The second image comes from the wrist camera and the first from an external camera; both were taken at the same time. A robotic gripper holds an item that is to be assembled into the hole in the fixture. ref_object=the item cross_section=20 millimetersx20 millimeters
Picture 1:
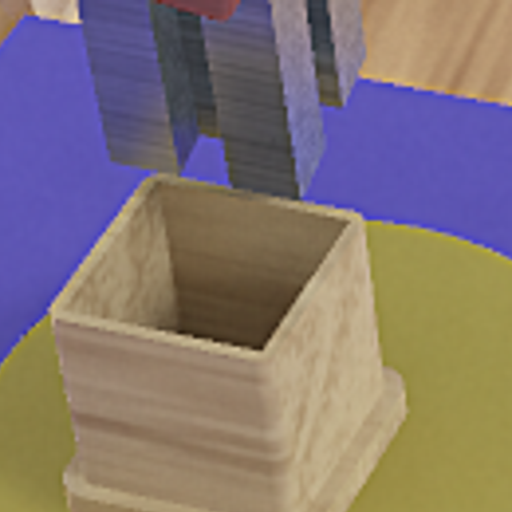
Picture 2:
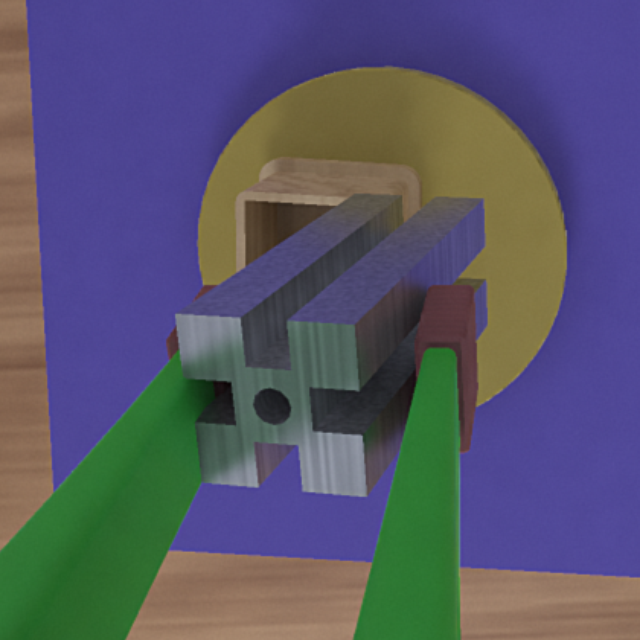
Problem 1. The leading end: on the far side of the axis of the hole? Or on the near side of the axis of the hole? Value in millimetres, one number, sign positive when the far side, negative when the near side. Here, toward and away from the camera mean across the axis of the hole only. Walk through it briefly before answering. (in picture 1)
Picture 1: leading end at (239, 108), hole at (208, 264)
Picture 2: leading end at (422, 259), hole at (312, 270)
Let g be the gap along the axis, d the offset away from picture 1's camera, and s the offset to the right in picture 1
s ≈ 5.4 mm
In picture 1 it looks 14.7 mm out along the axis: 0.79 g + 0.61 d - 0.01 s = 14.7
In picture 2 it looks -12.2 mm out along the axis: 0.32 g - 0.89 d + 0.32 s = -12.2
Solving: g = 5.2 mm, d = 17.5 mm
Final answer: 17.5
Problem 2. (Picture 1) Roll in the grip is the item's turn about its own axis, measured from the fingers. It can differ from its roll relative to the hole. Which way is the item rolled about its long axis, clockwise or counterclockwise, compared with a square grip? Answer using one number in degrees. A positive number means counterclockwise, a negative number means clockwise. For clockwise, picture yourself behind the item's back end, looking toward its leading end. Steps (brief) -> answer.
Across its leading end, its midline runs from (144, 88) to (334, 128)
Square in the fingers, that would run from (145, 88) to (334, 128)
So it's rolled about 0°
Final answer: 0
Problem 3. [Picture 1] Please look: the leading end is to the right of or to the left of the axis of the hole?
Right
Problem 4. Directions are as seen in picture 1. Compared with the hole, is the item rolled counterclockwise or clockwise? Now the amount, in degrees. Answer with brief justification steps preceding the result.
Across its leading end, its midline runs from (144, 88) to (334, 128)
Matched to the hole, that would run from (147, 84) to (331, 132)
So it's rolled about 4° counterclockwise
Final answer: 4 degrees counterclockwise
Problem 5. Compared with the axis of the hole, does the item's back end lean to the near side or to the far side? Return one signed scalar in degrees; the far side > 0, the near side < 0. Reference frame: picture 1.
-11
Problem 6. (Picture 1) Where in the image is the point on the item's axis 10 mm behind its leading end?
(227, 36)
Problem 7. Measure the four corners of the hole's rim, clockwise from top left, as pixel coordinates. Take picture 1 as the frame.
(156, 181), (350, 220), (261, 352), (62, 310)
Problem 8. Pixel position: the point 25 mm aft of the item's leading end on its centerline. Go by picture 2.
(365, 315)
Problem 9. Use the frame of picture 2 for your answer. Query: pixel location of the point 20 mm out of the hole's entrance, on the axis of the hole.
(281, 304)
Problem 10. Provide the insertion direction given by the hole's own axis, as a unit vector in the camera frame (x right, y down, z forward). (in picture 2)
[0.00, -0.25, 0.97]
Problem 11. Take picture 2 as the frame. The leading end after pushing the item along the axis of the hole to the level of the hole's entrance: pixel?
(426, 252)
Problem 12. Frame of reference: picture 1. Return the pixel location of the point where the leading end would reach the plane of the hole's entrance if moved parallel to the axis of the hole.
(245, 151)
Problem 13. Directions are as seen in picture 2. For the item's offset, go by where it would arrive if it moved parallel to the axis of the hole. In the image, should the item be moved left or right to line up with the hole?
Left
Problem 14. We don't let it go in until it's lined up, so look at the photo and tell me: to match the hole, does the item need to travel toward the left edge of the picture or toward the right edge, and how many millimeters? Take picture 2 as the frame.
Toward the left edge, 18.0 mm
